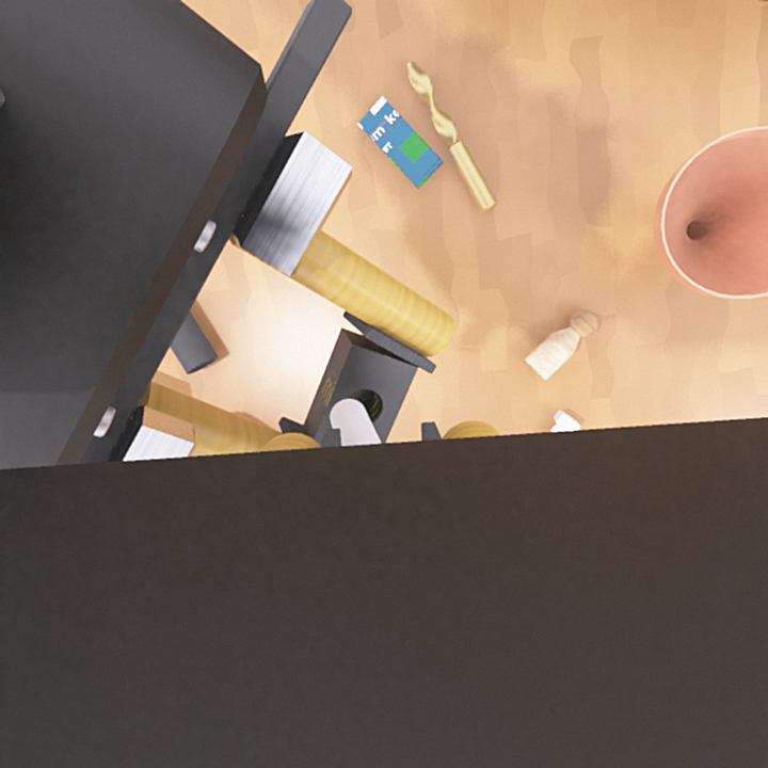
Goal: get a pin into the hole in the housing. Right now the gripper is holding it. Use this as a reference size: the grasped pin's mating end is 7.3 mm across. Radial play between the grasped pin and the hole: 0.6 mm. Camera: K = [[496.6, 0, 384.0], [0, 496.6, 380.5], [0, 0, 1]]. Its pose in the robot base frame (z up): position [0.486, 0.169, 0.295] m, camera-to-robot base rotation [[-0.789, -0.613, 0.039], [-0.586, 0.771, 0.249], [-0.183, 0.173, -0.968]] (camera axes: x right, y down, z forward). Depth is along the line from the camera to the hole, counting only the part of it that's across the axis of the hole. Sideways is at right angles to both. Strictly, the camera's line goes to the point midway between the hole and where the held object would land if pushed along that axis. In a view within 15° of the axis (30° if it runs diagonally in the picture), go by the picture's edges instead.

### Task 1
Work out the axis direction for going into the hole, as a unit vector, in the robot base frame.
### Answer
[0.41, 0.11, -0.91]
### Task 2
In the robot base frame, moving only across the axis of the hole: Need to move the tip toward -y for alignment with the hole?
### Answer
Yes
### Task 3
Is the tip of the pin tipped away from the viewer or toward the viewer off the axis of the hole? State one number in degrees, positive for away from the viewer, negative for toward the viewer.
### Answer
0
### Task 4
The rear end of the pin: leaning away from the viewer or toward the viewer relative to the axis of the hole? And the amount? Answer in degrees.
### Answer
0°
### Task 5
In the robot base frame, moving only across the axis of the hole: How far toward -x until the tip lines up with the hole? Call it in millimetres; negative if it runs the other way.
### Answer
4.5
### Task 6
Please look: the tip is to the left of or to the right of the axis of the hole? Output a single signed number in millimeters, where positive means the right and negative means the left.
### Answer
-3.9
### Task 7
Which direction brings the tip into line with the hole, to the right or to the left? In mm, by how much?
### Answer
Right, 3.9 mm
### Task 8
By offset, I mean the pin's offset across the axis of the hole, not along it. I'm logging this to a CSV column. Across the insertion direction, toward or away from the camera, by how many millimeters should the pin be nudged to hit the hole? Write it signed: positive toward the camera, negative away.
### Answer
-3.4
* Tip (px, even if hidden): (347, 414)
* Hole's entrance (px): (364, 407)
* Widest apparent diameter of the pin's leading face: 30 px
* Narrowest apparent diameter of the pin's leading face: 27 px
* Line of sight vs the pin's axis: 25°
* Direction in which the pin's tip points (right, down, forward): [-0.22, -0.33, 0.92]
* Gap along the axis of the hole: 7.4 mm
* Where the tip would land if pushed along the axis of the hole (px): (342, 401)
